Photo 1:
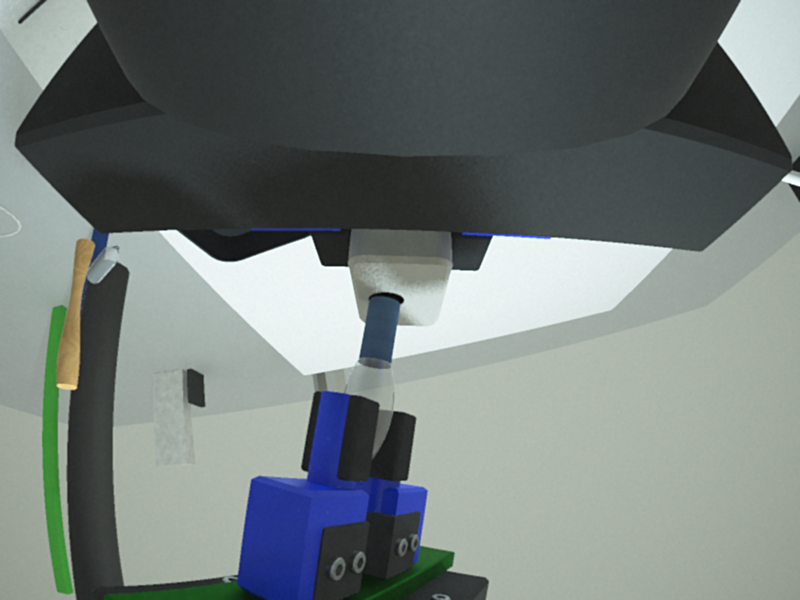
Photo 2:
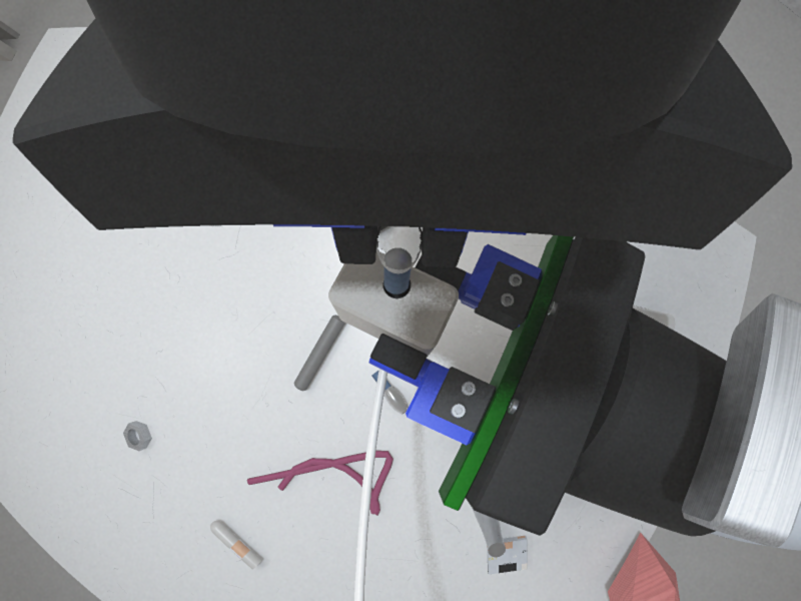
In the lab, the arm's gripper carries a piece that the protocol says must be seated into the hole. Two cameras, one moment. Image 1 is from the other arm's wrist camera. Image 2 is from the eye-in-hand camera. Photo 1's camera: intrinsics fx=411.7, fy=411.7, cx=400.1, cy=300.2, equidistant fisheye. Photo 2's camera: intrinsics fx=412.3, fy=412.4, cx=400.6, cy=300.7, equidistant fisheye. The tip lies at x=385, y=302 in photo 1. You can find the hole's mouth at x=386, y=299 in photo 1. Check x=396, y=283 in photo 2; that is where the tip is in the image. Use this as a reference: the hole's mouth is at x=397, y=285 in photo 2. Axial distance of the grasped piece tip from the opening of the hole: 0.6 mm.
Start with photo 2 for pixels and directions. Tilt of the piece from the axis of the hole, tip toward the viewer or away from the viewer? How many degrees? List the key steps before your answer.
If it were straight, the piece would be seen about 17° from end-on
It's seen about 24° from end-on
Its back end leans 24 - 17 = 7° away from the viewer, so its tip points toward the viewer
Final answer: Toward, 7 degrees
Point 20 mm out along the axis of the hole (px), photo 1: x=383, y=375
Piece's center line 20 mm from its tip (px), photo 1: x=372, y=378
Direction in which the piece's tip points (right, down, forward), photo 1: [0.15, -0.92, 0.37]
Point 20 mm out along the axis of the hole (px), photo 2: x=397, y=264
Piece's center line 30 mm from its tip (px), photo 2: x=399, y=236
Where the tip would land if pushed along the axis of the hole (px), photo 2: x=396, y=283
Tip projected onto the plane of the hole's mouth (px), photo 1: x=385, y=300
